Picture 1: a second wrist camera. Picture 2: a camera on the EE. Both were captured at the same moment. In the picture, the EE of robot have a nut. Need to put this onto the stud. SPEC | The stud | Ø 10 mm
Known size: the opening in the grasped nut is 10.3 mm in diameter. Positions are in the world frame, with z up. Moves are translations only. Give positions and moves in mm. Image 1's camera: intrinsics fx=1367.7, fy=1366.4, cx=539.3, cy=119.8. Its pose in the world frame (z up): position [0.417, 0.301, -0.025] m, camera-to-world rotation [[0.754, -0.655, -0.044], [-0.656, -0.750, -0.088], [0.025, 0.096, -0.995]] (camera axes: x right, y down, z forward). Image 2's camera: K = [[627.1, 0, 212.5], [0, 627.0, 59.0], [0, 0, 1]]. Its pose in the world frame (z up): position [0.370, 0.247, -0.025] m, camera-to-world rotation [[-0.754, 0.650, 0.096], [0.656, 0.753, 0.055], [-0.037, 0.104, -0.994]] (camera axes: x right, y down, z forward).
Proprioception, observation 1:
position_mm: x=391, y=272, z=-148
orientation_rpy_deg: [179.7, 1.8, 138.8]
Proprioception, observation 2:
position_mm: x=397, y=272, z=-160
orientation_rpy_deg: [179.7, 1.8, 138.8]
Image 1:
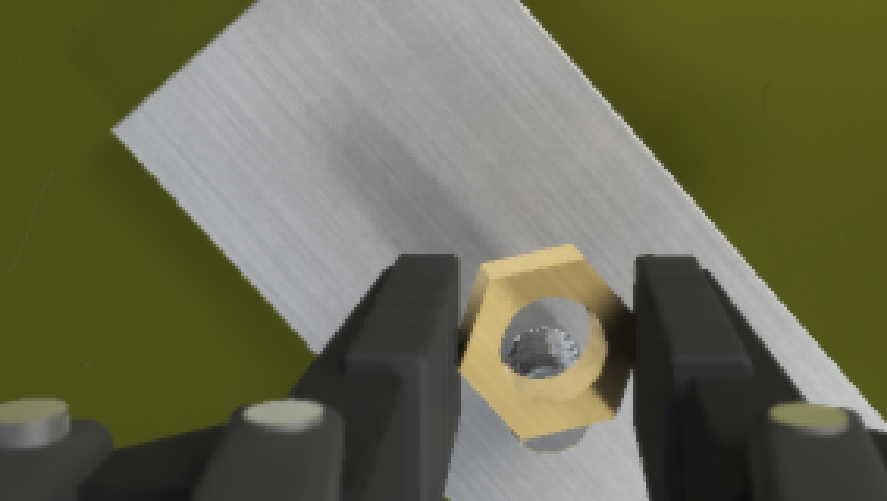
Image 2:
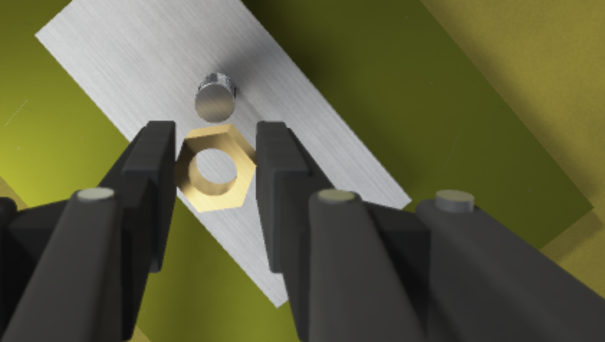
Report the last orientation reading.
[179.7, 1.8, 138.8]
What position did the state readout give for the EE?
x=397, y=272, z=-160
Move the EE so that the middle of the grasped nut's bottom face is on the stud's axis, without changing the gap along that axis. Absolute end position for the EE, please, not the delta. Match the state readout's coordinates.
x=390, y=263, z=-160
